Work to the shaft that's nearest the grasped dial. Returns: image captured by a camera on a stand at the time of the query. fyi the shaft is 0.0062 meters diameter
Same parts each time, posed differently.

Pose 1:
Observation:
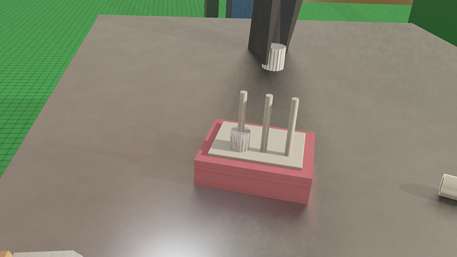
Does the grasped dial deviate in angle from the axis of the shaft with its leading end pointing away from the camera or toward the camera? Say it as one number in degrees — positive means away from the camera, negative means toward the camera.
0
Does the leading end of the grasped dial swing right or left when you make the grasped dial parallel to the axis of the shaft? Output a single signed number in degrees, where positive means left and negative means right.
0

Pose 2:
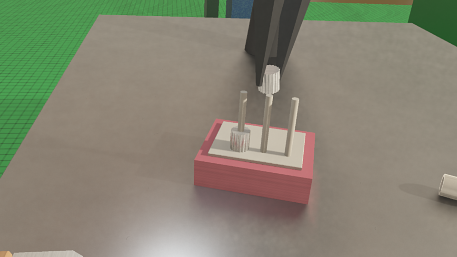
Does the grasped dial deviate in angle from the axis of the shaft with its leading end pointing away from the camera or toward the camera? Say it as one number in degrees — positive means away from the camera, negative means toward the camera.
8
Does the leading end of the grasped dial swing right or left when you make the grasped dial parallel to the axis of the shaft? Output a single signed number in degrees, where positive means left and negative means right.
5

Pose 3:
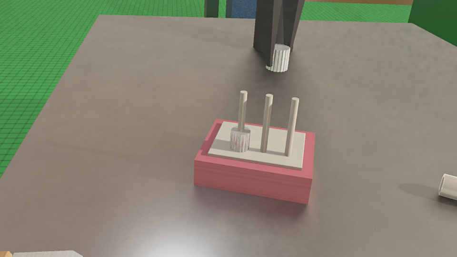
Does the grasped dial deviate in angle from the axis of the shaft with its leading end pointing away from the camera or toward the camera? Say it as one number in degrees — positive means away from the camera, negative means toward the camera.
1
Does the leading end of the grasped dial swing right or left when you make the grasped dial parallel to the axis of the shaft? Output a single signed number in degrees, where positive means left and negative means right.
-1

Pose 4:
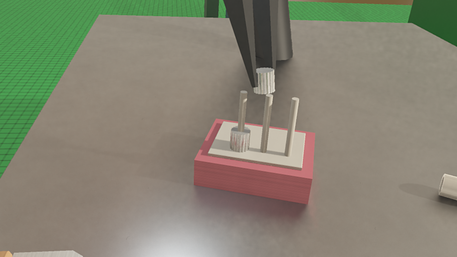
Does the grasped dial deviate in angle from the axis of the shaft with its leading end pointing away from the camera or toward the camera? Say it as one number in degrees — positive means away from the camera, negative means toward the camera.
-5
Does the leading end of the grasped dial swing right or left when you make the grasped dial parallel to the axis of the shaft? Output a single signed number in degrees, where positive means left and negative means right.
8
